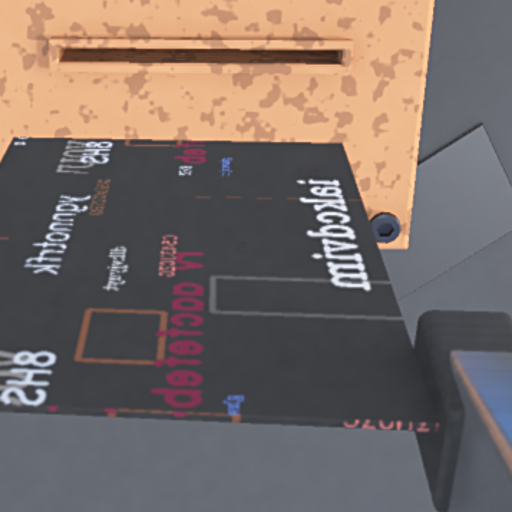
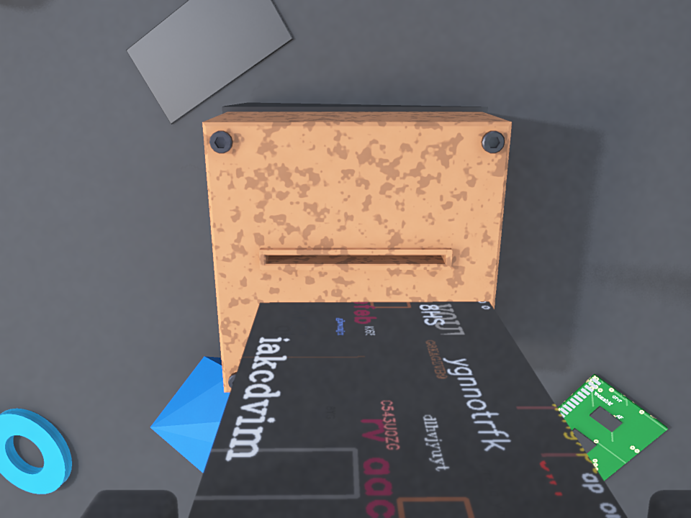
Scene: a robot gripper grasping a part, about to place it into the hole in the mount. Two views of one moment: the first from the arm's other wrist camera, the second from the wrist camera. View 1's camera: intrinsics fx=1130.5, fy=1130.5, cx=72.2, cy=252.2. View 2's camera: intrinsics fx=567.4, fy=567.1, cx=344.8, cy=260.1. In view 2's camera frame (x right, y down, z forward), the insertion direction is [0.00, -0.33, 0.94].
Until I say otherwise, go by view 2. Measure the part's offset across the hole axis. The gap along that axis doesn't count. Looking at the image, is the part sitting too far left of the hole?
No
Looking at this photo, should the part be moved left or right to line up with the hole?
It should be moved left.
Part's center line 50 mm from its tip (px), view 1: [163, 264]
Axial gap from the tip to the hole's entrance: 43.3 mm
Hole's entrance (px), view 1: [198, 56]
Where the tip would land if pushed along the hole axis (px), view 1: [179, 76]
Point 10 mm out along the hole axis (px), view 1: [198, 68]
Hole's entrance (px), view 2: [355, 259]
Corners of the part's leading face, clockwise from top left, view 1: [21, 136], [333, 142], [333, 147], [21, 141]
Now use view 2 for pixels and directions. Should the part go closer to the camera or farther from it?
Farther
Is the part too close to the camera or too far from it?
Too close
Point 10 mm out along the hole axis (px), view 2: [356, 271]
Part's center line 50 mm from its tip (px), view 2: [394, 433]
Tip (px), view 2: [374, 303]
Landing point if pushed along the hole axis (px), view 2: [367, 247]
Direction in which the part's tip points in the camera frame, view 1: [0.11, -0.39, 0.91]
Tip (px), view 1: [175, 142]
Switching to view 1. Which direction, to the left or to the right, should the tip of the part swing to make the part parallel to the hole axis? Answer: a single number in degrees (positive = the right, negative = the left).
-1
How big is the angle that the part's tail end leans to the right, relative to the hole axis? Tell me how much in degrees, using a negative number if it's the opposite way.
-1
